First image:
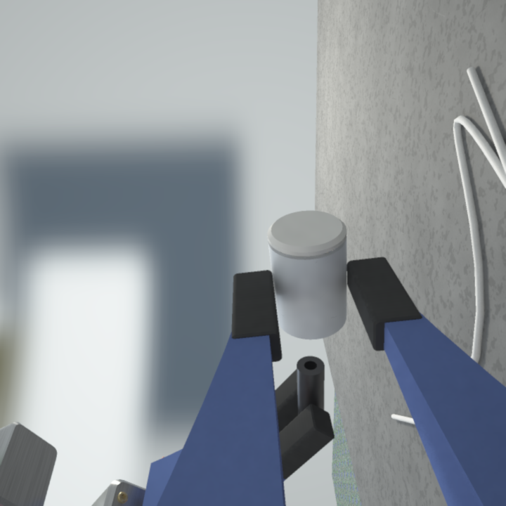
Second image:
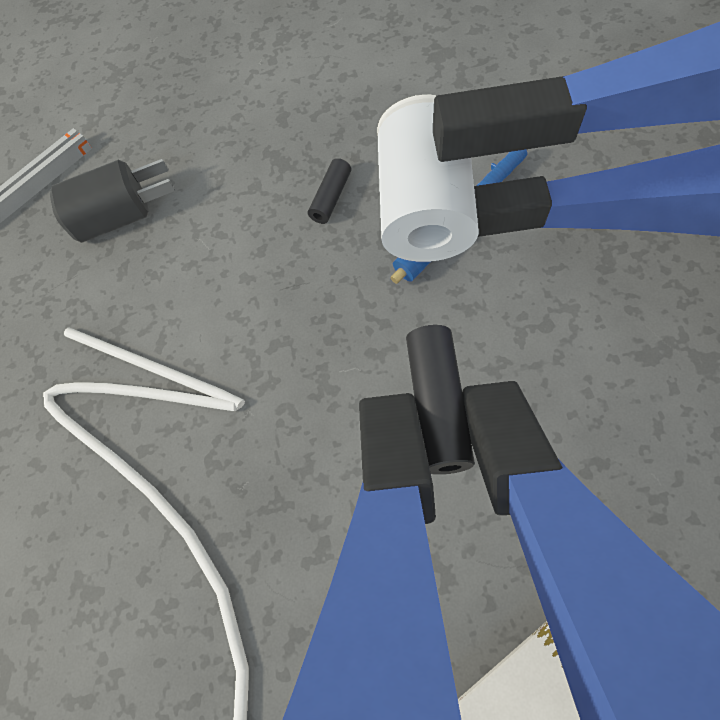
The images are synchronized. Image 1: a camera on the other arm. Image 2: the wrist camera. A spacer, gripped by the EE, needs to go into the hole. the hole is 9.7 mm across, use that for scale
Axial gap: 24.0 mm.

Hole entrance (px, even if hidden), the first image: x=311, y=314
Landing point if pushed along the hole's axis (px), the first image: x=307, y=311
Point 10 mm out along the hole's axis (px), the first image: x=312, y=338
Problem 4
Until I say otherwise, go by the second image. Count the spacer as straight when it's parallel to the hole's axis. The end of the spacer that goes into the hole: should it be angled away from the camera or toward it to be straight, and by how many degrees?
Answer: Toward the camera, 3°
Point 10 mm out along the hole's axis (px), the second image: x=432, y=277
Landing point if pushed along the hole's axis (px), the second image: x=422, y=235
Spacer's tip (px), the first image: x=310, y=365
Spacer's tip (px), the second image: x=428, y=335
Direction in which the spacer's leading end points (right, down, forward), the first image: [-0.07, -0.88, -0.48]
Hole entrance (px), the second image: x=429, y=237
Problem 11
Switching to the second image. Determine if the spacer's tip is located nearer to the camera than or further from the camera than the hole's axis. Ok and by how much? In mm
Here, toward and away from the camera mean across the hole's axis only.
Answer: 1.1 mm nearer
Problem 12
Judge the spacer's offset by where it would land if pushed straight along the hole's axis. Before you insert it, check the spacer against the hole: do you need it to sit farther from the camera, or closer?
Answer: Farther
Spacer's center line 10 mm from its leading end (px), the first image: x=310, y=386
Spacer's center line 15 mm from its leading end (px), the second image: x=439, y=403
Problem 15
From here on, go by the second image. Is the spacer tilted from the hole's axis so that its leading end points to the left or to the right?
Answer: Left
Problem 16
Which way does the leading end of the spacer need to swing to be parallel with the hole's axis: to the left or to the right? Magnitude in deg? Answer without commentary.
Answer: 5 deg right
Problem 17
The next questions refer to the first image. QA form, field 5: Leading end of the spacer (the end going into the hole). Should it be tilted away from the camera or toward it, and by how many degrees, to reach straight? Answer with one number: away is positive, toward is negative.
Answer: -5°
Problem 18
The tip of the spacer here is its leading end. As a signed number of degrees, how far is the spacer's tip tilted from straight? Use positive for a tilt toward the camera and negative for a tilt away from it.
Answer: -5°
